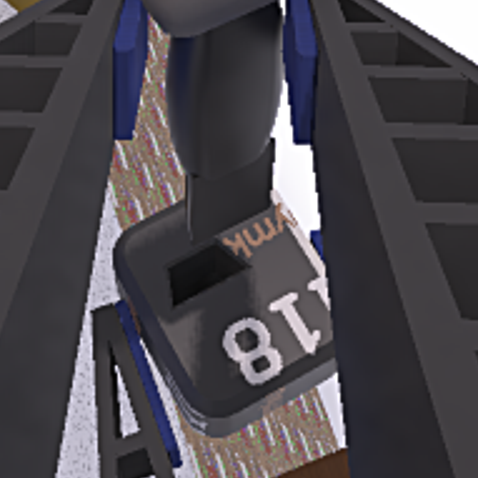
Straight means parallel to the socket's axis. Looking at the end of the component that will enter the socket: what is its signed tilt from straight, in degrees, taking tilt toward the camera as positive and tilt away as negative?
9°

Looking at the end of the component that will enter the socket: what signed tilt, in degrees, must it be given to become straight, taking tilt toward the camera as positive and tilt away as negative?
-9°

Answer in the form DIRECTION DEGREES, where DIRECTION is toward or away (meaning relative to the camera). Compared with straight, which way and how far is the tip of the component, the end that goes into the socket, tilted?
toward 9

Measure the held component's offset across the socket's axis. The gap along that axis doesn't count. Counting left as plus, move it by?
3.1 mm

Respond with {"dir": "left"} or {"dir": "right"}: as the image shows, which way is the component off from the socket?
{"dir": "right"}
